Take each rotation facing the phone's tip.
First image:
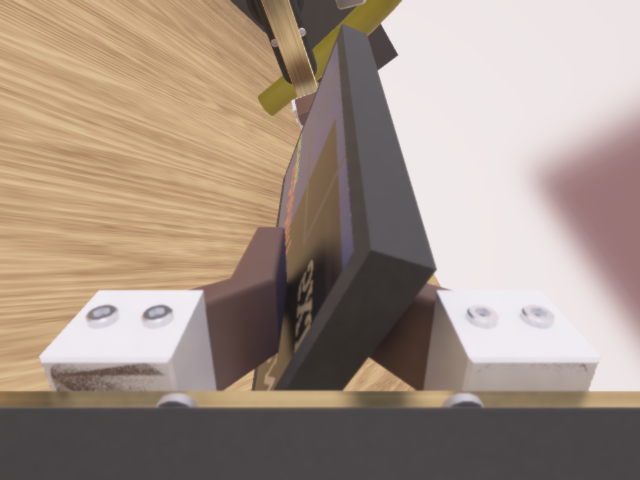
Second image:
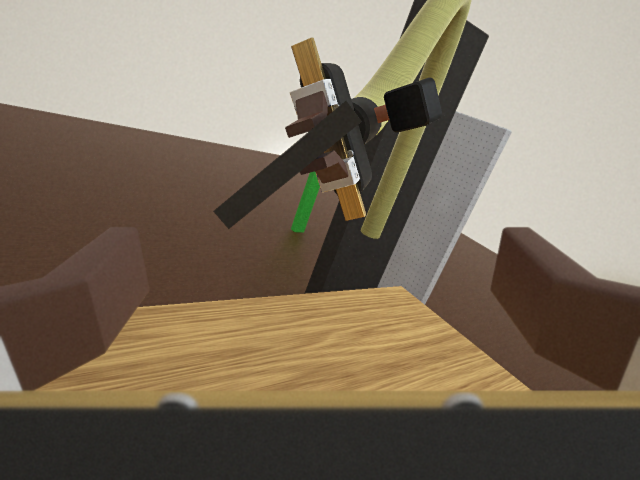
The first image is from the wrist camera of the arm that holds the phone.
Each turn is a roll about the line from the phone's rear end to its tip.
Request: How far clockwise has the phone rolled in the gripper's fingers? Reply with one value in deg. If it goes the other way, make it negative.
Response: -20.9

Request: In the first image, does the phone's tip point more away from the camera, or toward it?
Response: away
